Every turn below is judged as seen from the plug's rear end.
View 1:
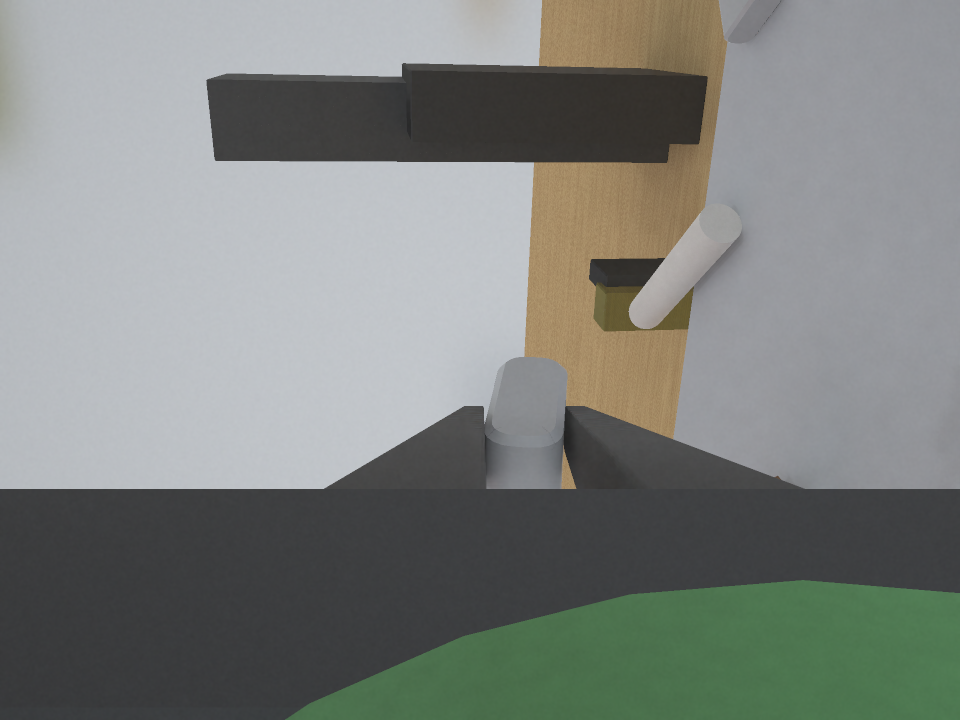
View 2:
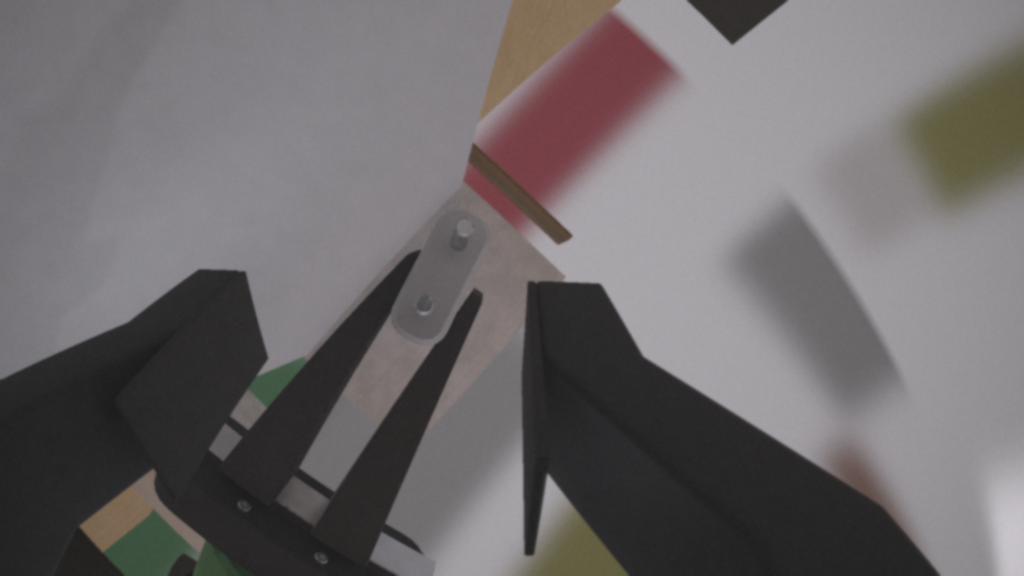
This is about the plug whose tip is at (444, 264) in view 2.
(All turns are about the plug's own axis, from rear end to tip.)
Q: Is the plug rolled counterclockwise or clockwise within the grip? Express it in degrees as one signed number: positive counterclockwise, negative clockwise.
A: -8
